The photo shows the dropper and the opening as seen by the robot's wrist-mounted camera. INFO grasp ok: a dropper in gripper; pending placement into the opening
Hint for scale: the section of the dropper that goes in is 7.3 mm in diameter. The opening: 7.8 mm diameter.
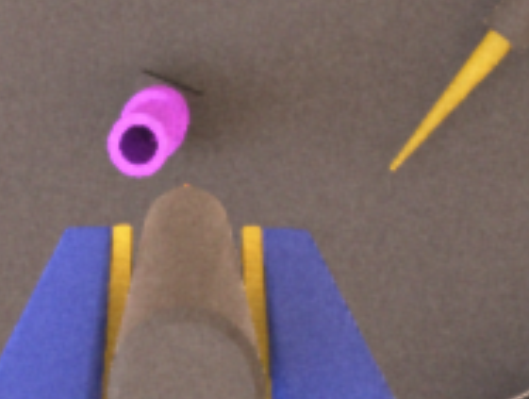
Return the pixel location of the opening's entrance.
(138, 144)
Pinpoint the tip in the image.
(187, 187)
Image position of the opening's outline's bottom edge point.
(138, 165)
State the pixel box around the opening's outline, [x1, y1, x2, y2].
[118, 123, 158, 165]
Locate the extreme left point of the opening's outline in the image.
(118, 144)
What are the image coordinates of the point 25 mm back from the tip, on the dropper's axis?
(187, 207)
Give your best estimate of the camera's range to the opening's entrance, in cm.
21.9 cm
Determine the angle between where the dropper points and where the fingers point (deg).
49
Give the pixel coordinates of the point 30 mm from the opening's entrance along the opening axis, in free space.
(125, 161)
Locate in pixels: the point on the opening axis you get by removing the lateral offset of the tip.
(138, 145)
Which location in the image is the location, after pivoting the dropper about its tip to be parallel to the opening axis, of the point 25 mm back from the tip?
(183, 207)
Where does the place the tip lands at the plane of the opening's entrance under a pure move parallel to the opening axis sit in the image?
(187, 186)
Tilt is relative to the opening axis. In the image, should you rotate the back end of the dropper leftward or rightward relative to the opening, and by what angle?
Leftward, 2°
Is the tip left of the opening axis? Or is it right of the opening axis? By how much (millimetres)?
9.6 mm right
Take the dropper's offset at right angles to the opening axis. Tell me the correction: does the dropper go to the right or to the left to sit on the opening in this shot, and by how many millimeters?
To the left, 9.6 millimeters
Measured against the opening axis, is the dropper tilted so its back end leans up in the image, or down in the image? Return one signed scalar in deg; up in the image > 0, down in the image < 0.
0
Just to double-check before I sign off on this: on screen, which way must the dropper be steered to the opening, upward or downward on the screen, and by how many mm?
Upward, 7.8 mm
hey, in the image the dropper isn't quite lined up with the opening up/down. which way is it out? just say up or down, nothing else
down
